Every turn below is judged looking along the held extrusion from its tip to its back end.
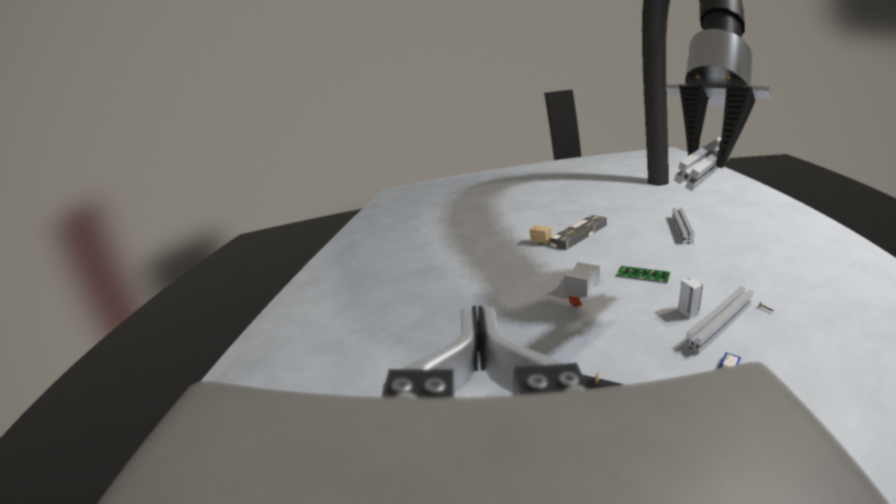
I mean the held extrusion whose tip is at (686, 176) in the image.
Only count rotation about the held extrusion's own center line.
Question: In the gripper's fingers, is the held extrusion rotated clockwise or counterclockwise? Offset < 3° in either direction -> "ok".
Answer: clockwise
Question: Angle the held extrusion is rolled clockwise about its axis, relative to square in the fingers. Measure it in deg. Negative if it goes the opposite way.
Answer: 23
